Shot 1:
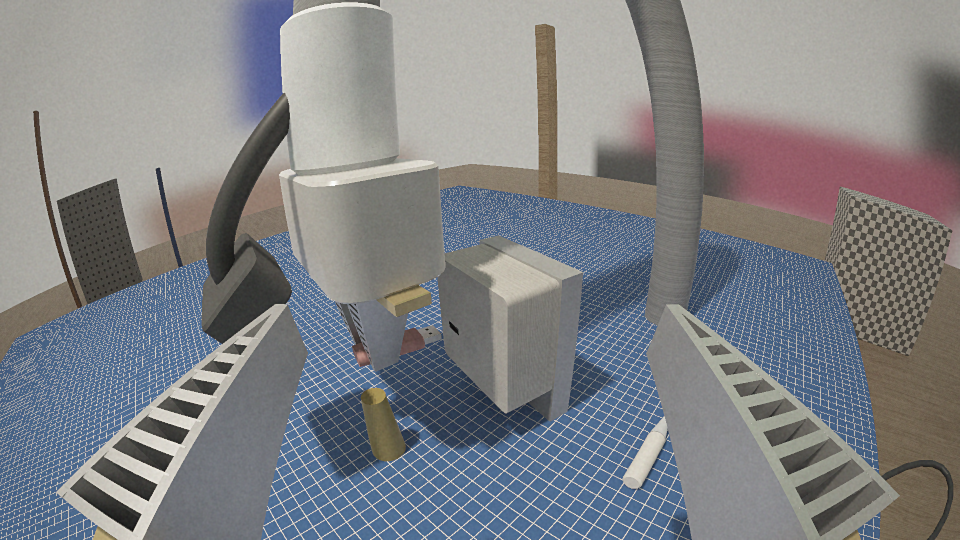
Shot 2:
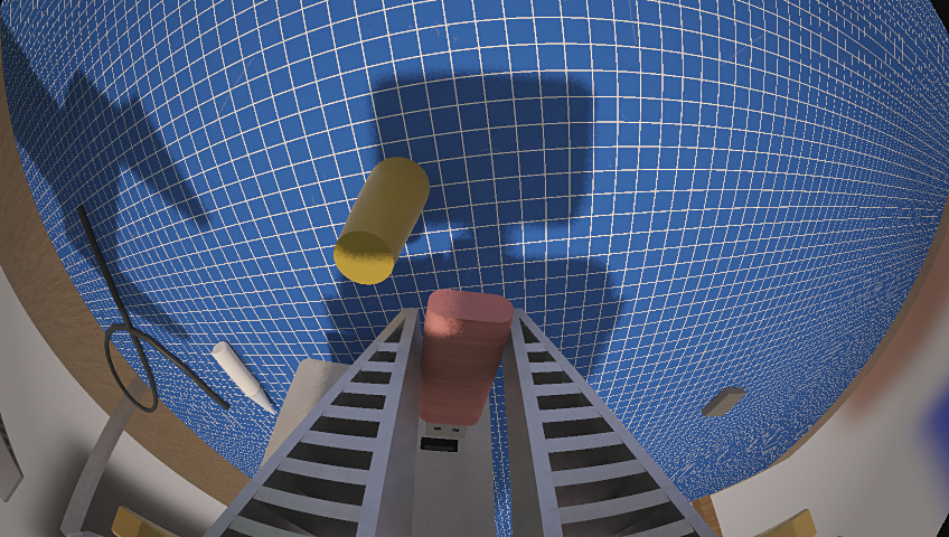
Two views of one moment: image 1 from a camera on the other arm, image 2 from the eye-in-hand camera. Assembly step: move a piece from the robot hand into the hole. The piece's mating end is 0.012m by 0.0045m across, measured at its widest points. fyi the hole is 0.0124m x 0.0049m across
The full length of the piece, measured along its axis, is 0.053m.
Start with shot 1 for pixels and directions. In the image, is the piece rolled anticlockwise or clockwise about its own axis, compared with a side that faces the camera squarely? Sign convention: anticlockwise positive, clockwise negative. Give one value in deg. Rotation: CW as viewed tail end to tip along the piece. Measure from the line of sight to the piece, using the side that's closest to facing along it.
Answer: -34
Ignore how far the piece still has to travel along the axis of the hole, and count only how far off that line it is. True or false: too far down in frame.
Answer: False
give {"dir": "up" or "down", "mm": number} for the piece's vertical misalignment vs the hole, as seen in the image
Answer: {"dir": "up", "mm": 1.0}
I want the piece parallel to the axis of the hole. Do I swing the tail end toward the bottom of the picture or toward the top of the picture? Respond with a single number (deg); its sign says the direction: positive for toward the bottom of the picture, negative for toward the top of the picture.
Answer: 2
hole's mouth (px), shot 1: [453, 328]
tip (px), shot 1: [437, 332]
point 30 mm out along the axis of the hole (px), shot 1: [410, 343]
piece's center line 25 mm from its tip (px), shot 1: [399, 343]
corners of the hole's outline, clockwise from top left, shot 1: [448, 320], [458, 329], [458, 335], [449, 327]
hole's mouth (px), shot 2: [439, 444]
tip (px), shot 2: [445, 431]
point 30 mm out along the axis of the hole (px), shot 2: [446, 396]
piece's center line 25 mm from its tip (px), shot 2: [454, 387]
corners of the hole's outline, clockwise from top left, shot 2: [421, 436], [458, 439], [457, 452], [420, 449]
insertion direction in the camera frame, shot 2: [-0.12, 0.81, 0.57]
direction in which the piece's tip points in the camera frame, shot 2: [-0.14, 0.80, 0.59]
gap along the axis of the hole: 11.1 mm
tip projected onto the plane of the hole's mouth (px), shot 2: [442, 446]
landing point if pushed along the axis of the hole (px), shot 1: [452, 326]
